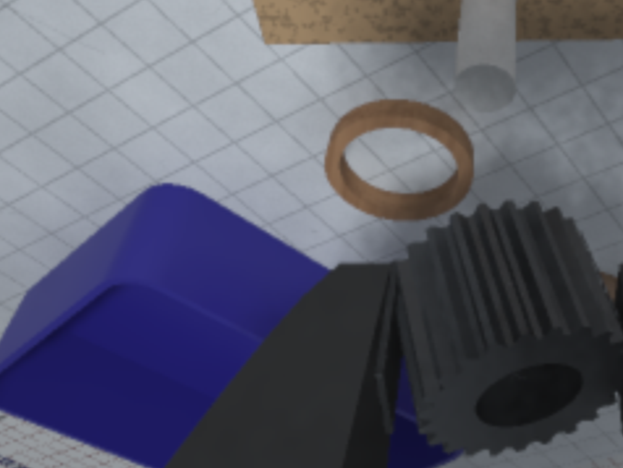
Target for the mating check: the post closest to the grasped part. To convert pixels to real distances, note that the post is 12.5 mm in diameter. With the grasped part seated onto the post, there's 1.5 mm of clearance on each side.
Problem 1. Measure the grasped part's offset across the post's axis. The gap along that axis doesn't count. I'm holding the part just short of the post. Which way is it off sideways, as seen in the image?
Right.
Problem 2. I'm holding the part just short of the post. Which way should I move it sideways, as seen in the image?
Left.
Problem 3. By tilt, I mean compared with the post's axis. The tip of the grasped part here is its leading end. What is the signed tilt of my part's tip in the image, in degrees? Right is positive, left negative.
-16°
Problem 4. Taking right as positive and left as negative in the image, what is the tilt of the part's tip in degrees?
-16°
